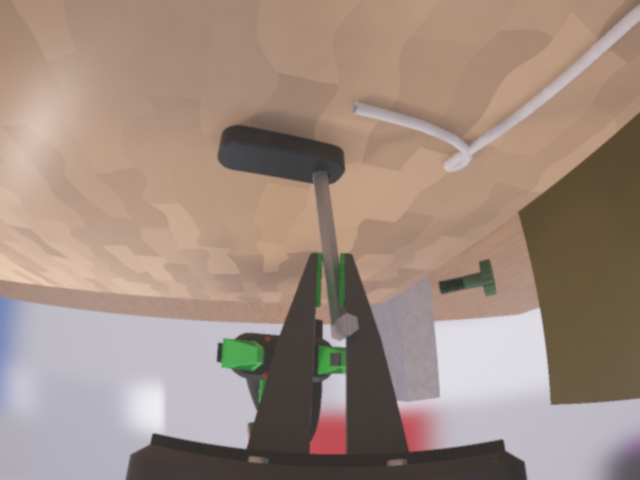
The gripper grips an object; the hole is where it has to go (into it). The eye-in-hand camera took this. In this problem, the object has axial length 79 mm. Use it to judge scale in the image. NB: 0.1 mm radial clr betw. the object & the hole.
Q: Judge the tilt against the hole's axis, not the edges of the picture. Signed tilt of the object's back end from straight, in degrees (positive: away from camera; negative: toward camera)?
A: +2.2°

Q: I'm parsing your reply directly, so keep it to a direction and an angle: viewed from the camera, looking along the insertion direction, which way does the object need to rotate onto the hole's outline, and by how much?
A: clockwise 18.8°

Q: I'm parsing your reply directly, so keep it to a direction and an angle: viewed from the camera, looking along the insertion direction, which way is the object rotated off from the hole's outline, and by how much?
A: counterclockwise 18.8°

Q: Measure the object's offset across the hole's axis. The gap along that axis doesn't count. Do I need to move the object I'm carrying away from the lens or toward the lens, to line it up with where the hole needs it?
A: I need to move it away from the lens.

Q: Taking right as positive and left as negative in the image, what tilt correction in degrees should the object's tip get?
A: 4.9°

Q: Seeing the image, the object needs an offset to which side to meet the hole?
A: The right

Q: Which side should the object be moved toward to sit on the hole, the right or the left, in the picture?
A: right
